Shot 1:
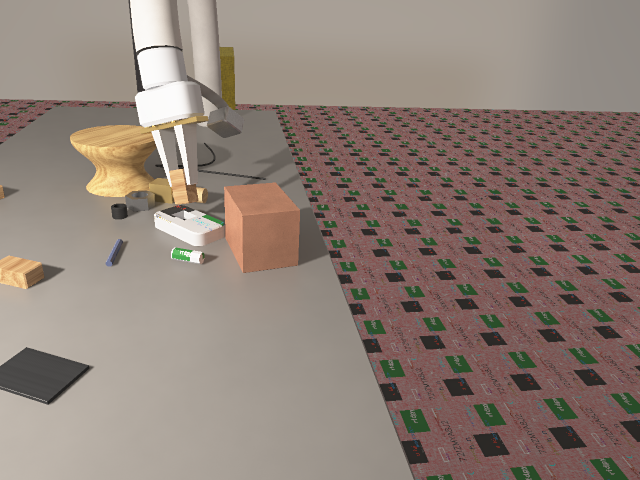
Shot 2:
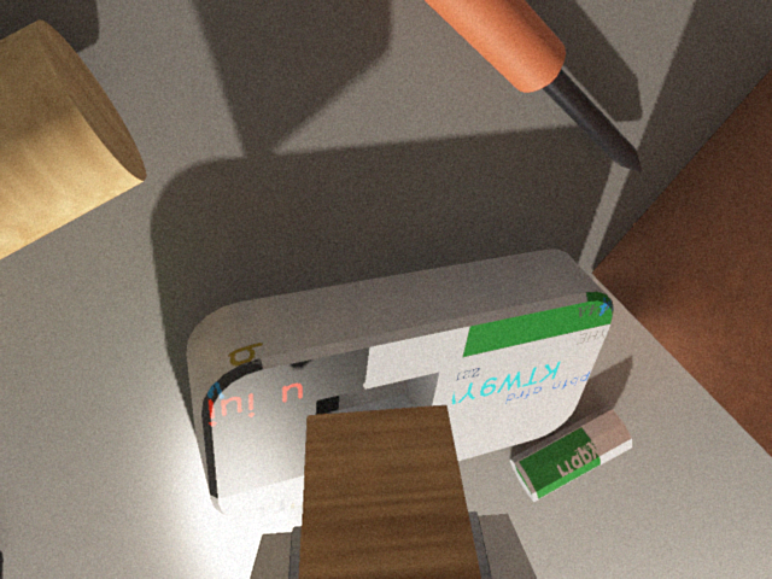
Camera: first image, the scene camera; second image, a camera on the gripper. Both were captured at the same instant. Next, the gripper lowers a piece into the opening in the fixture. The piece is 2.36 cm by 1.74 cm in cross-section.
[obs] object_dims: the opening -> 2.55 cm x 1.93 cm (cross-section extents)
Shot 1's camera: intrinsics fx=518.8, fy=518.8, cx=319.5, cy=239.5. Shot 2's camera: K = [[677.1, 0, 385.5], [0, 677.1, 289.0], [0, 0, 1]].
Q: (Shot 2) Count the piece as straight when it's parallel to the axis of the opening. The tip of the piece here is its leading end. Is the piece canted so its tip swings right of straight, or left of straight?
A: Right
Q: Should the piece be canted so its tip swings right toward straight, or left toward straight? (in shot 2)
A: Left
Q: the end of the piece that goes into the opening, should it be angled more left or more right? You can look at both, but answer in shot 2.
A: left
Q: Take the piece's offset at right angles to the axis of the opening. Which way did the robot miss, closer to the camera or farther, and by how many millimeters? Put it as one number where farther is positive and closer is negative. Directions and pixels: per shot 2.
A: -10.5 mm
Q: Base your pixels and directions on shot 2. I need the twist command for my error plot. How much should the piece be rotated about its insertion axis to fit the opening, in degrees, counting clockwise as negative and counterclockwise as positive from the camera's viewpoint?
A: -7°
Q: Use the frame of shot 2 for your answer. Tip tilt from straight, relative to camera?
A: 13° away from the camera.
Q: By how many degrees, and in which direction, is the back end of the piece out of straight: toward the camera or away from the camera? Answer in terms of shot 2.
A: 13°, toward the camera
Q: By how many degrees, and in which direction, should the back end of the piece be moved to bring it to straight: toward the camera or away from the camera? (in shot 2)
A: 13°, away from the camera
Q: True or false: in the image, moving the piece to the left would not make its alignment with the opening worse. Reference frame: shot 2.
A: False
